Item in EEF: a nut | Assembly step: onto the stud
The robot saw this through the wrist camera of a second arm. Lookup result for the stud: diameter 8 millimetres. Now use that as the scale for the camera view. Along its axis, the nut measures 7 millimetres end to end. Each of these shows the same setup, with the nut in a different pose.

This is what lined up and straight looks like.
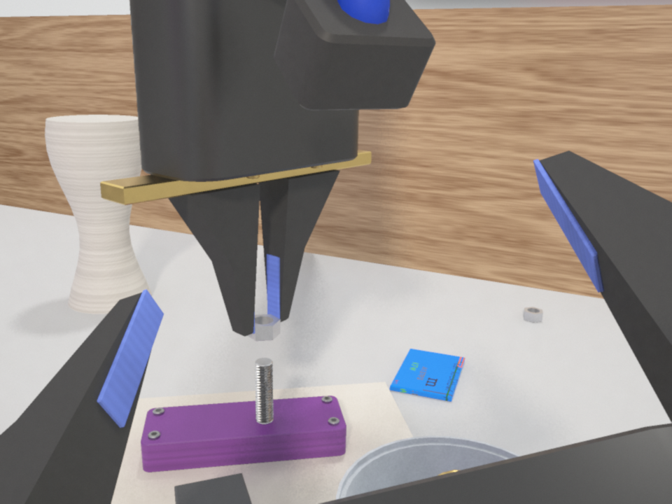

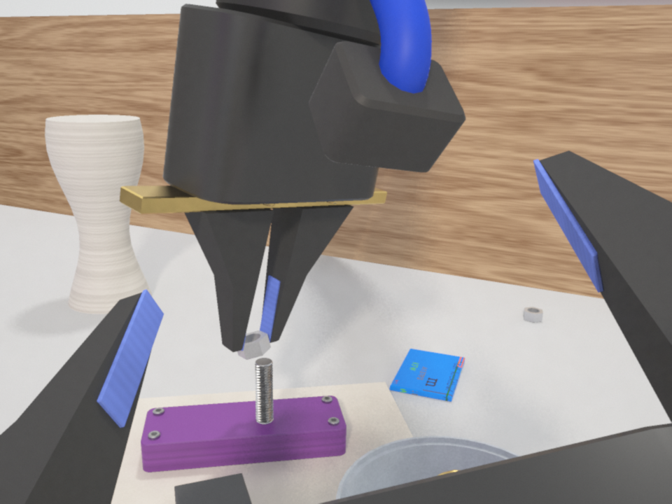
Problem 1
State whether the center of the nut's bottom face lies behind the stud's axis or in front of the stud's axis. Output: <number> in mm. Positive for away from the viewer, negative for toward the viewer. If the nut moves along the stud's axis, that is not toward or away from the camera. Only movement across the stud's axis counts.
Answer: 3
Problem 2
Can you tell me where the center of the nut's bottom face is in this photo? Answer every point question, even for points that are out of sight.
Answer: (254, 351)
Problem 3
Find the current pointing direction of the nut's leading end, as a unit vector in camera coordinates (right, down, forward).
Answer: [0.23, 0.93, 0.29]

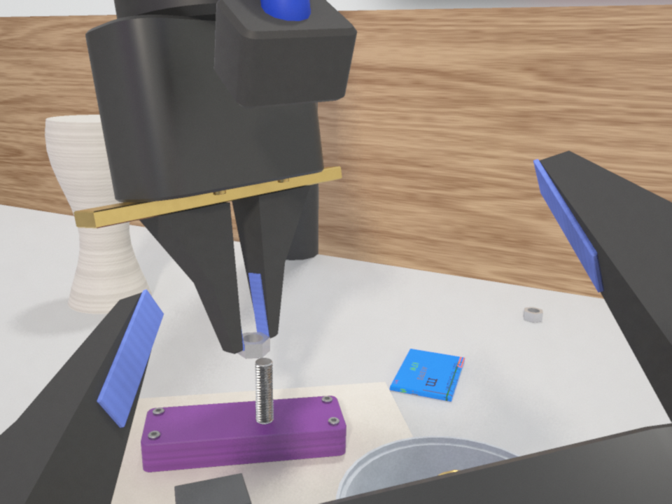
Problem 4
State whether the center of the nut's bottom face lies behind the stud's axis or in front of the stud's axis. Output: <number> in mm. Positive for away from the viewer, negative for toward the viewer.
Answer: 3
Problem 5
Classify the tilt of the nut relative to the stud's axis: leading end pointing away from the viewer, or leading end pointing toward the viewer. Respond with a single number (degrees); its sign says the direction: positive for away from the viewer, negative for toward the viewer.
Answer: -1
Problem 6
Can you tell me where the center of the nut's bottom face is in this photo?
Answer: (253, 352)
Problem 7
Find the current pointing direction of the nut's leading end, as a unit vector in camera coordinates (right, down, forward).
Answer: [-0.02, 0.96, 0.28]

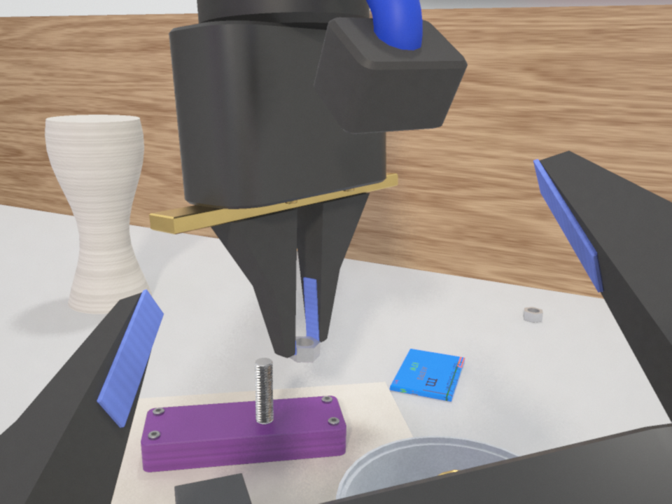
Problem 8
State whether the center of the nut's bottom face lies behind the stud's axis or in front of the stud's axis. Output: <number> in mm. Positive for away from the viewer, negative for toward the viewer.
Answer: 2
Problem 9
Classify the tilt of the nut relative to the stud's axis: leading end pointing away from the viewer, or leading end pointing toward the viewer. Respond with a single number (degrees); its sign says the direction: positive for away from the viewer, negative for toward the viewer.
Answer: -1
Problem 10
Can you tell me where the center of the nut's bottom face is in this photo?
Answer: (303, 356)
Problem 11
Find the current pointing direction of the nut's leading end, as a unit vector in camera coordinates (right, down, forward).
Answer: [-0.07, 0.96, 0.27]

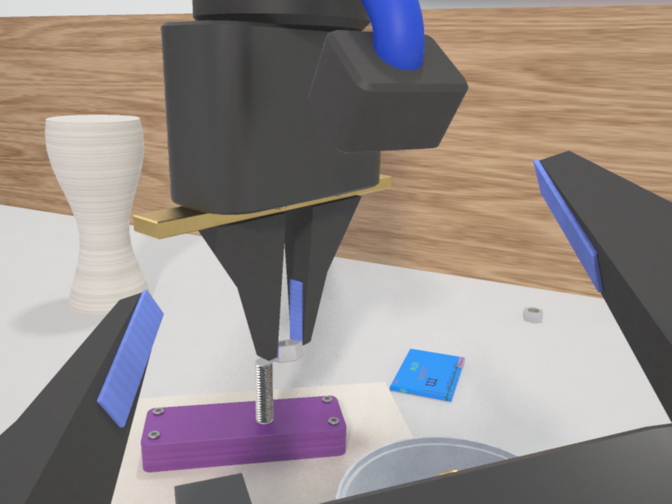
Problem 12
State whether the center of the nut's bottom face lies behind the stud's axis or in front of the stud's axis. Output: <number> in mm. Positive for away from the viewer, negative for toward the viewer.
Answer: -1
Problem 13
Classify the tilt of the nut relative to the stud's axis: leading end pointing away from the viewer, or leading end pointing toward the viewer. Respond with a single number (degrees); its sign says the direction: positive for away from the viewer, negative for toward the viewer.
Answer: -12
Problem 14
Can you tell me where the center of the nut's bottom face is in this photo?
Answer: (287, 358)
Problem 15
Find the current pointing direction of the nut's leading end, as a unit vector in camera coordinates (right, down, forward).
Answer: [0.12, 0.99, 0.10]

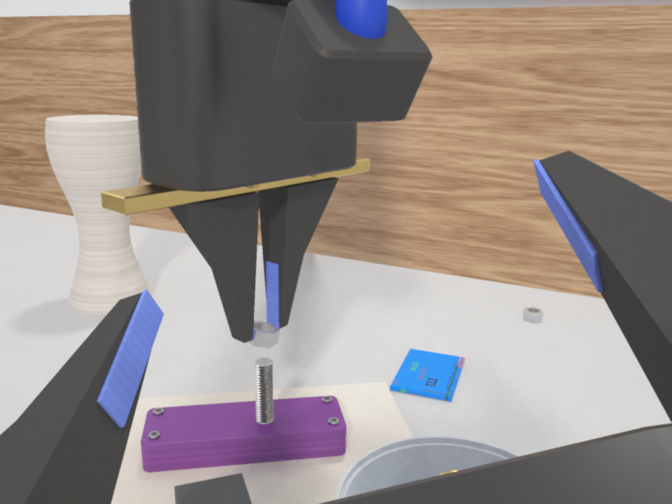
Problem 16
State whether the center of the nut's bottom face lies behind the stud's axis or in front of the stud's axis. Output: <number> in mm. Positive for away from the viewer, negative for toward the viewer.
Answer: 1
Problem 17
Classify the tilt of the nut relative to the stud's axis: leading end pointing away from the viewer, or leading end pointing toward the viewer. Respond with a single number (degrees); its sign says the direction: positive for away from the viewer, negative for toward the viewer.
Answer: -2
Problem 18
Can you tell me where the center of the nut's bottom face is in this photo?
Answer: (260, 341)
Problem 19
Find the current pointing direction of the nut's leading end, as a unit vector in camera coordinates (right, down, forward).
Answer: [-0.22, 0.95, 0.23]

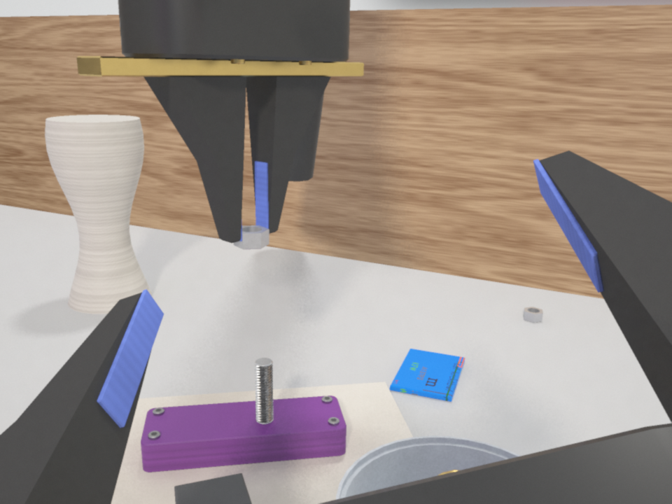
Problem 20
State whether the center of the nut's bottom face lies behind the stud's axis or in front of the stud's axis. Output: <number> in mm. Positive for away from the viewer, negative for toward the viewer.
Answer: 3
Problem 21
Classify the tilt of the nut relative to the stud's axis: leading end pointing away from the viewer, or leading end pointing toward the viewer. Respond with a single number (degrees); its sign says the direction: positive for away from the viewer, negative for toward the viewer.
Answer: 0
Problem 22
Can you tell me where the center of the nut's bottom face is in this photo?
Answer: (251, 245)
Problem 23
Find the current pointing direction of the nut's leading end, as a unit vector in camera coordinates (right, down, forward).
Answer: [-0.02, 0.96, 0.29]

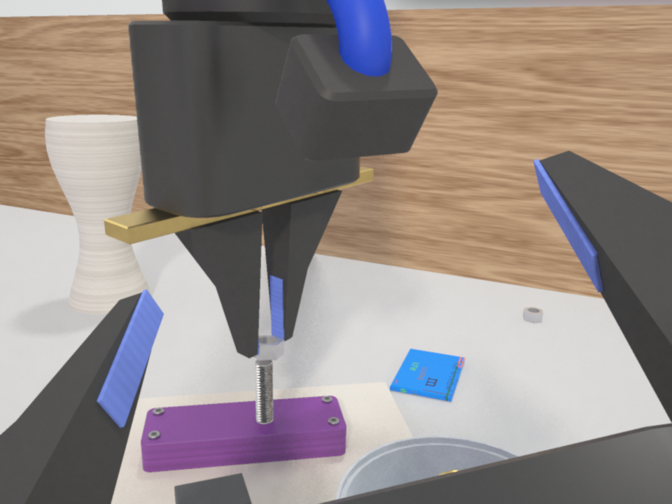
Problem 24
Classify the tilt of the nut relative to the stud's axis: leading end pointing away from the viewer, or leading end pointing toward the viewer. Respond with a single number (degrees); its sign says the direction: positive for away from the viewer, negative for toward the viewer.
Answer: -5
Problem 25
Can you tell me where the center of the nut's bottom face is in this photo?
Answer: (267, 355)
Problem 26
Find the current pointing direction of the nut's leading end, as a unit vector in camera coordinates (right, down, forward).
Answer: [-0.04, 0.98, 0.20]
